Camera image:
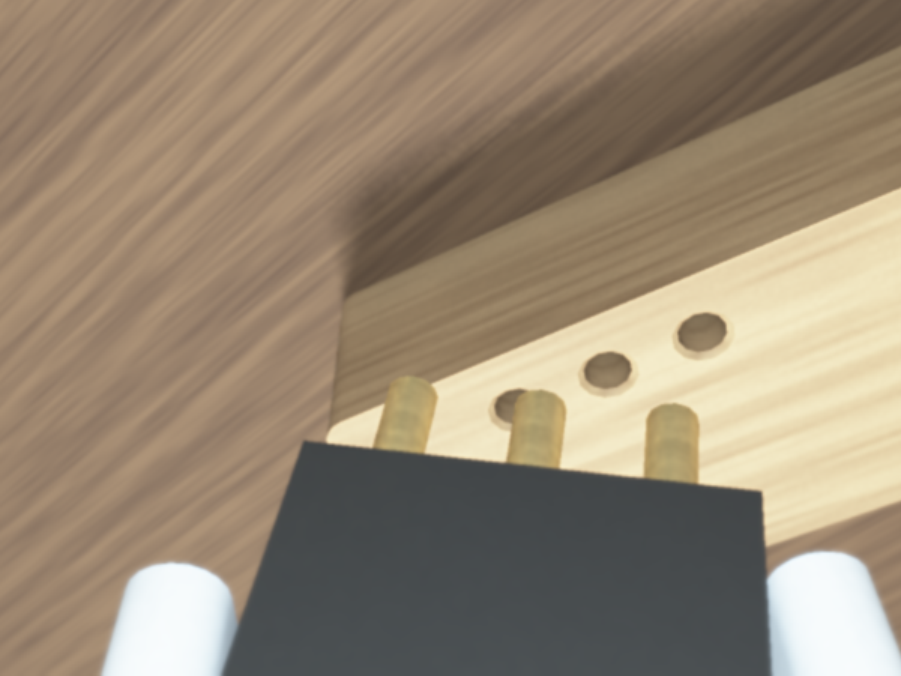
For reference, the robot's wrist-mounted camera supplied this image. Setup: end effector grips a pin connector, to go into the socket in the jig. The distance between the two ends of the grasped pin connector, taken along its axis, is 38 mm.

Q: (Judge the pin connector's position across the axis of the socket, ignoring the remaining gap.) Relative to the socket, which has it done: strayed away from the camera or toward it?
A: toward

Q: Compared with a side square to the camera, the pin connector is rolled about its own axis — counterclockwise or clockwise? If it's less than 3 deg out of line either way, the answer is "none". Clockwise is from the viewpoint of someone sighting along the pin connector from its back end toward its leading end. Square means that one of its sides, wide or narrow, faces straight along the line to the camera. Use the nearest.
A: Counterclockwise

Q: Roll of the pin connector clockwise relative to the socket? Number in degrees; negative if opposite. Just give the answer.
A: 27

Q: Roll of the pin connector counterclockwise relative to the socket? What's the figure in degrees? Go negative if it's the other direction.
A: -27

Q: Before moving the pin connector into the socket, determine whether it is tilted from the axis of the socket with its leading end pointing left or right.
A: Right

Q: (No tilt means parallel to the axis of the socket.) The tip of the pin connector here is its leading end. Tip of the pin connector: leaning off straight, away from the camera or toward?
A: Toward

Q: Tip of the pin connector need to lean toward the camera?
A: No
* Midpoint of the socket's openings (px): [608, 374]
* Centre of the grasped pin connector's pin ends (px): [541, 407]
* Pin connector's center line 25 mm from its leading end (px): [506, 642]
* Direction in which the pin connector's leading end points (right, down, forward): [0.16, -0.66, 0.73]
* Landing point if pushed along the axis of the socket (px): [524, 256]
